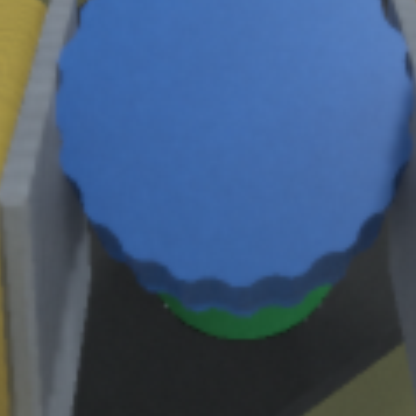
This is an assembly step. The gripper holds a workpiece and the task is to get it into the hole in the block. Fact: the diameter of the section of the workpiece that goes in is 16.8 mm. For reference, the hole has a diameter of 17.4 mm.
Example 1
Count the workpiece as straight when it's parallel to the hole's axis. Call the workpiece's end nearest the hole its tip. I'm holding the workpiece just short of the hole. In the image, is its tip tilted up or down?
Down
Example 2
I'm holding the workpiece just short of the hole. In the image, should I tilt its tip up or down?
Up
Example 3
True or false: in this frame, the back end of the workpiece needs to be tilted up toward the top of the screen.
False
